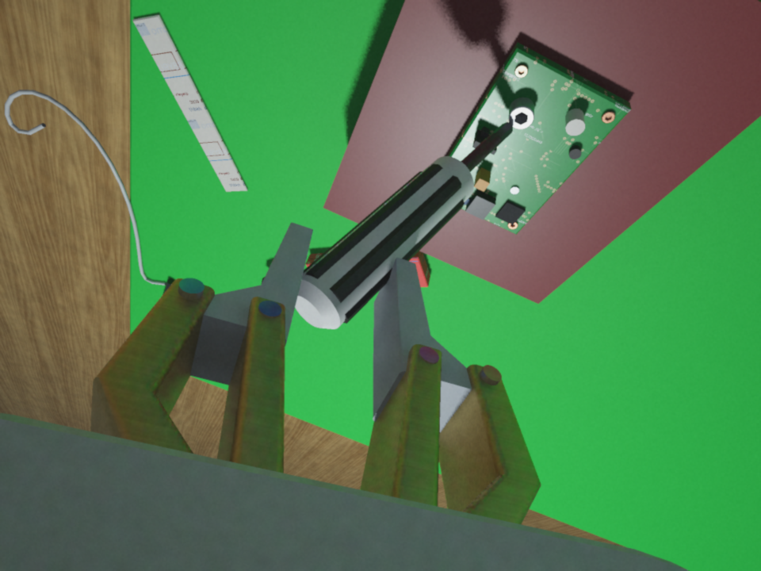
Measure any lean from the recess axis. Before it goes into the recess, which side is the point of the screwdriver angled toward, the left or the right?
It's angled toward the right.
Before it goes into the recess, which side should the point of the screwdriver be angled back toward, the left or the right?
It should be angled back toward the left.
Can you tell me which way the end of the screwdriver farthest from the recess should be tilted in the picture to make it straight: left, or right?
Right
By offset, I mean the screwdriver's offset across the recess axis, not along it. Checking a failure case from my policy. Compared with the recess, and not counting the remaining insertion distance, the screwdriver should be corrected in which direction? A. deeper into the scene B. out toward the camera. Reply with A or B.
B
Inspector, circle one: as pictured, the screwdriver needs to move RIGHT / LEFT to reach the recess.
Right
